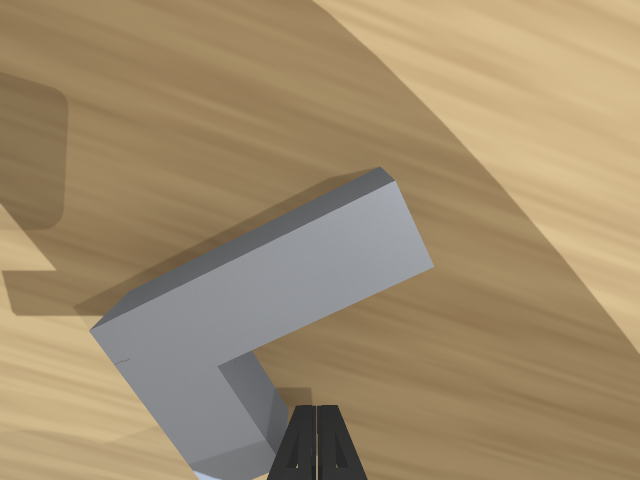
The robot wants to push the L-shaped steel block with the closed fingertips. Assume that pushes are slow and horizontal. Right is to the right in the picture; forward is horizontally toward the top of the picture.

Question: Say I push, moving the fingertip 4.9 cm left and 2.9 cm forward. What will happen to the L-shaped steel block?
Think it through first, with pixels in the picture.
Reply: The push goes from [316, 416] to [133, 327].
In the picture, it goes mostly left.
The center of mass is at [250, 320].
The push's line passes below the center of mass.
Pushing left, below the center of mass, turns it clockwise.
Answer: It slides, and turns clockwise by about 50° (seen from above).
